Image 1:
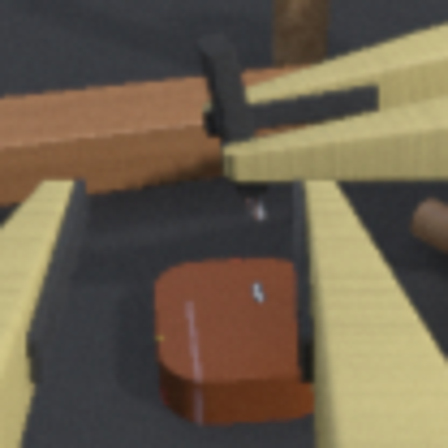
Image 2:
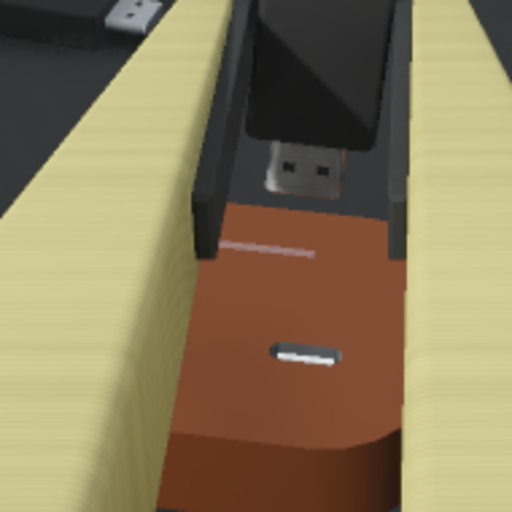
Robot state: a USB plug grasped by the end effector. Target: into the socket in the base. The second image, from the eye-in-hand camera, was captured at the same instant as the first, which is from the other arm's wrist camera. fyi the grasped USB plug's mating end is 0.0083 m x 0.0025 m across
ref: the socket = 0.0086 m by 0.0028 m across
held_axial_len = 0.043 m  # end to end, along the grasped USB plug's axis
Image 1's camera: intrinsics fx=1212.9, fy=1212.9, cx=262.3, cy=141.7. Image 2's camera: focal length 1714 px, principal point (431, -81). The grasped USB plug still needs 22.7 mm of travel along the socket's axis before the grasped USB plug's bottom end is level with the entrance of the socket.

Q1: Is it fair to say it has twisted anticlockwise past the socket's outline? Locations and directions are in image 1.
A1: Yes
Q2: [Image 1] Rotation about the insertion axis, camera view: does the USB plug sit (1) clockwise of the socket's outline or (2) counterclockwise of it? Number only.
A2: 2
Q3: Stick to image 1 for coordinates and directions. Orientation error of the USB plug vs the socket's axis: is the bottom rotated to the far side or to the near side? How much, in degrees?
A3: 3° to the near side
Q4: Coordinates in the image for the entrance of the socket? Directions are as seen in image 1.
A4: (258, 292)
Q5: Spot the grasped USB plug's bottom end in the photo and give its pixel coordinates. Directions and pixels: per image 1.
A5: (256, 212)
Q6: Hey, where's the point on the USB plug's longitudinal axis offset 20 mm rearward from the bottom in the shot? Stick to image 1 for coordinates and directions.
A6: (237, 137)
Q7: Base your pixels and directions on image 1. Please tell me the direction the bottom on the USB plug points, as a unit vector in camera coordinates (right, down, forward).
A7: [0.21, 0.90, 0.39]
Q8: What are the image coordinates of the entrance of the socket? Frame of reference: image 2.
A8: (305, 353)
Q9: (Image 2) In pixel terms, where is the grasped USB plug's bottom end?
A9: (303, 191)
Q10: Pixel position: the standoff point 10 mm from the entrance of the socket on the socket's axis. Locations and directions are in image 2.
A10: (304, 286)
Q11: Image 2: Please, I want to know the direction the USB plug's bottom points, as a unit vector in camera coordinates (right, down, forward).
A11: [-0.14, 0.95, 0.29]
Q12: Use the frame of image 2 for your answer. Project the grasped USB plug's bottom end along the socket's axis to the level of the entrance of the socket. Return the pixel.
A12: (305, 348)
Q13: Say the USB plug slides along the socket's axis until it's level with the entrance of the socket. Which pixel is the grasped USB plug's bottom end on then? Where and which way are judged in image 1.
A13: (255, 292)
